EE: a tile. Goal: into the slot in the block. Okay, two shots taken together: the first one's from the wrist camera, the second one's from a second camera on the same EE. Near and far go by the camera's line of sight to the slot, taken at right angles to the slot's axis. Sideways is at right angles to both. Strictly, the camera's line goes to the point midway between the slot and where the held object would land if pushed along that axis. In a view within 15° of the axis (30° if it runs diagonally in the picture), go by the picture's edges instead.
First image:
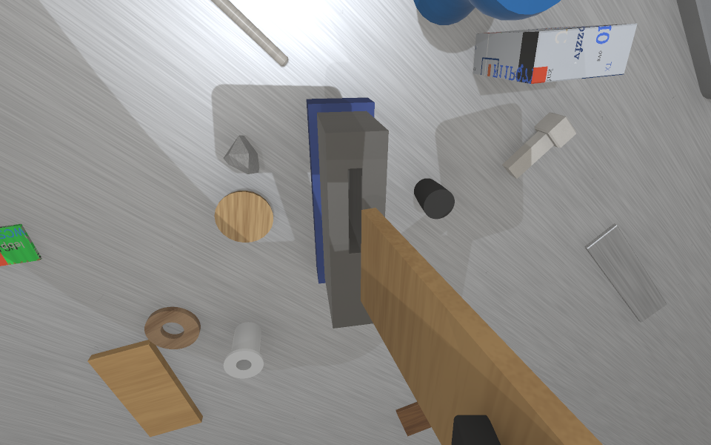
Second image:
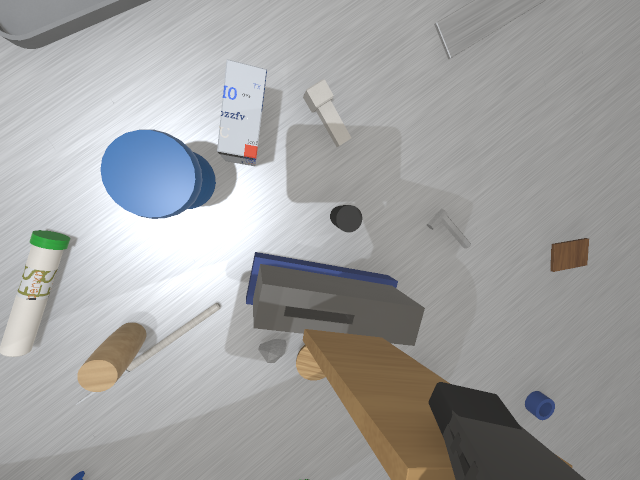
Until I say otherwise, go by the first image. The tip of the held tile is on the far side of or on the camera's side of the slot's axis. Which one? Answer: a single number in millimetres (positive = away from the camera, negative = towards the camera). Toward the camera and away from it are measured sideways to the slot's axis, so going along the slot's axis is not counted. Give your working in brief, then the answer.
The first image: tip at (367, 256), slot at (355, 213)
The second image: tip at (343, 338), slot at (320, 315)
Let g be the gap along the axis, d the offset away from the first image's camera, and s the offset to the right in the first image
s ≈ -1.8 mm
In the first image it looks 18.0 mm out along the axis: 0.46 g + 0.89 d + 0.01 s = 18.0
In the second image it looks 4.8 mm across the axis (right is positive): 0.93 d + 0.36 s = 4.8
Solving: g = 27.8 mm, d = 5.9 mm
Final answer: 5.9
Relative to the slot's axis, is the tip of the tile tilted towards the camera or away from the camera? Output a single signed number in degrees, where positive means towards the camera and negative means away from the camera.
3
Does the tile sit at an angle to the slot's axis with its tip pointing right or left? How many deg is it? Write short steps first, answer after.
Tip at (367, 256)
50 mm back along its center line: (431, 347)
If it were straight, that would be at (403, 353)
The difference has a component of 28.5 px right
At about 3.55 px/mm, that's 28.5 / 3.55 = 8.0 mm
Its rear end leans asin(8.0 / 50) = 9° that way, so its tip points left
Final answer: left, 9°
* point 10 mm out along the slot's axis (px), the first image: (359, 223)
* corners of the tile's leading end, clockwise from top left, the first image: (361, 209), (375, 207), (372, 297), (360, 300)
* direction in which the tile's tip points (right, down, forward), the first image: [-0.34, -0.44, 0.83]
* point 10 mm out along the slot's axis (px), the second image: (324, 322)
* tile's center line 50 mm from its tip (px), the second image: (391, 383)
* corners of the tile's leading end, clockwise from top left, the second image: (304, 328), (381, 337), (380, 348), (302, 340)
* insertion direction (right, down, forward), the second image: [-0.22, -0.16, 0.96]
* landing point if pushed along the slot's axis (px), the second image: (329, 316)
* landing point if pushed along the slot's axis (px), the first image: (355, 225)
